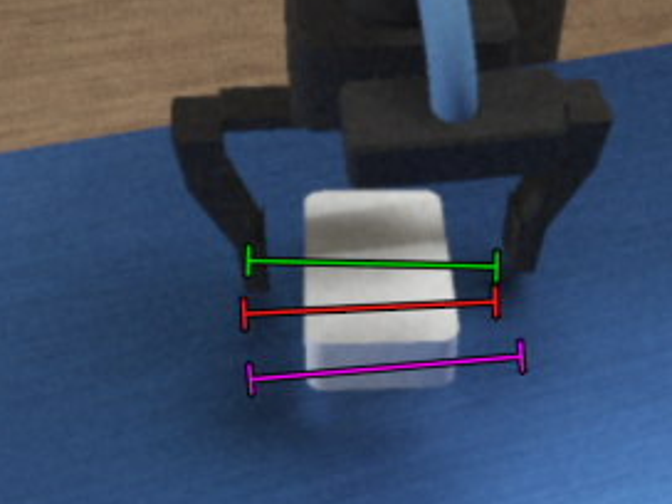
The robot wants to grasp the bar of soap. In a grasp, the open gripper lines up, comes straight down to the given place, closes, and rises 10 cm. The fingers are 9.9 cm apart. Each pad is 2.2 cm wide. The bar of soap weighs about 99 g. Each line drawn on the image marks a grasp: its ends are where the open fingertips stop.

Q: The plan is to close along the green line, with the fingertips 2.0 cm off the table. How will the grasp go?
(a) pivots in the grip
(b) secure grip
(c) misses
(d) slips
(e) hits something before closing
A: b
